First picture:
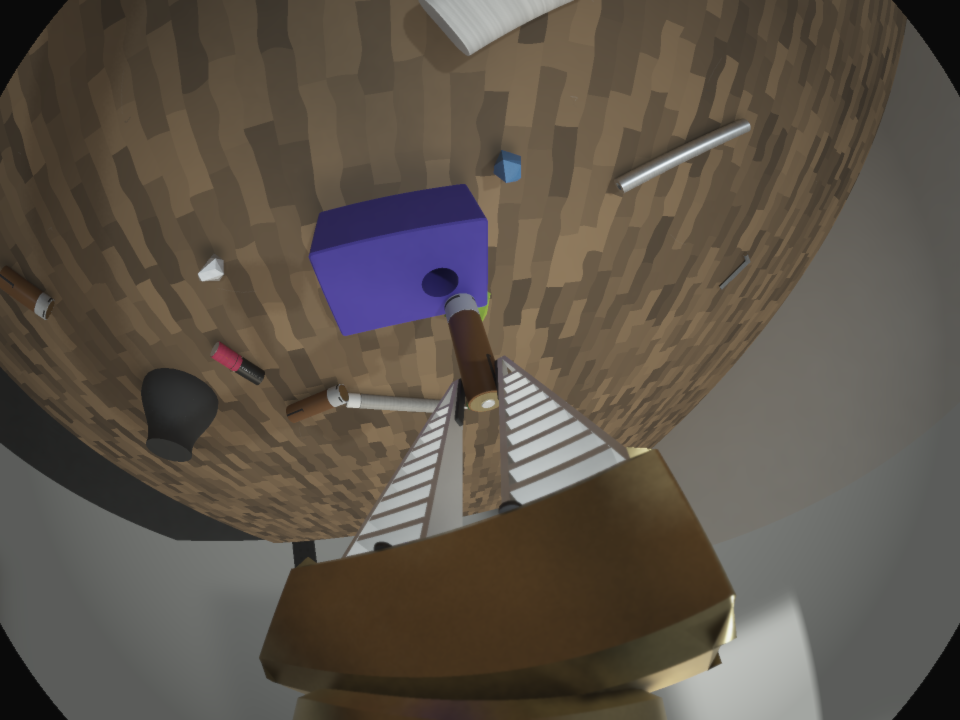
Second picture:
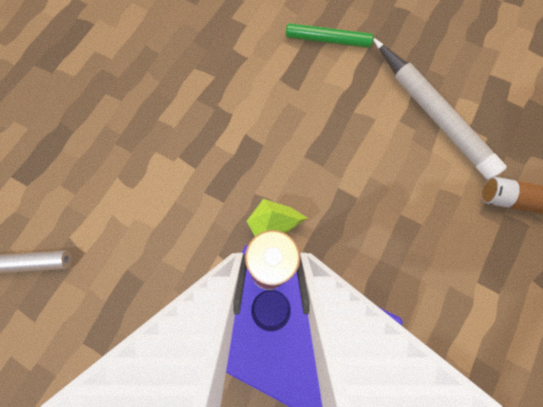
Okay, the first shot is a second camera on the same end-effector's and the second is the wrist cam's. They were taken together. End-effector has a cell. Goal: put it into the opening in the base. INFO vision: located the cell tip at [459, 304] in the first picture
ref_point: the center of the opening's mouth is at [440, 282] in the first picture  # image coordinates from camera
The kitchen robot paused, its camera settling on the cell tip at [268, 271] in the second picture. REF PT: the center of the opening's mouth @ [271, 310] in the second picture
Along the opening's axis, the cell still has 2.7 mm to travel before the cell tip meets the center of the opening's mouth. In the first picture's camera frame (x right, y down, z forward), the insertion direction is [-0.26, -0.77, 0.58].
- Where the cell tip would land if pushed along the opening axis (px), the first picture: [458, 301]

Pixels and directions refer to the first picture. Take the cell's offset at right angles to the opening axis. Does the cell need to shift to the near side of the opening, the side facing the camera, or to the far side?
near
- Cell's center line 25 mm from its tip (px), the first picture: [469, 337]
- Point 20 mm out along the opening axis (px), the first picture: [447, 307]
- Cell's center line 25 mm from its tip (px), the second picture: [269, 267]

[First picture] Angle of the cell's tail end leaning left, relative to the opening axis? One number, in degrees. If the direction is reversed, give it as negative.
+1

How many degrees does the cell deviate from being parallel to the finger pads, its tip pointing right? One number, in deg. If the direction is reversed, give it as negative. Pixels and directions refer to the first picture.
+2
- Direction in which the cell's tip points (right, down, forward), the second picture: [-0.03, 0.26, 0.96]

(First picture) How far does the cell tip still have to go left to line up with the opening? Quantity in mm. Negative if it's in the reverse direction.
+6.8

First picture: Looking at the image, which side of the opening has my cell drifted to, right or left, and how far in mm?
Right, 6.8 mm

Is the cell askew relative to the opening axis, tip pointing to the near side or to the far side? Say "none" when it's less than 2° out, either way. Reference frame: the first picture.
none
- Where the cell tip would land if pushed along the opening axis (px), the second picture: [268, 272]
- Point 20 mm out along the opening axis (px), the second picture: [271, 311]

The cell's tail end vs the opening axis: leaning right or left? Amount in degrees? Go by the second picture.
2° right

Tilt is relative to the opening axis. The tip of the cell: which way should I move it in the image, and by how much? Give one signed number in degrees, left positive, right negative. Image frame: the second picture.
-2°
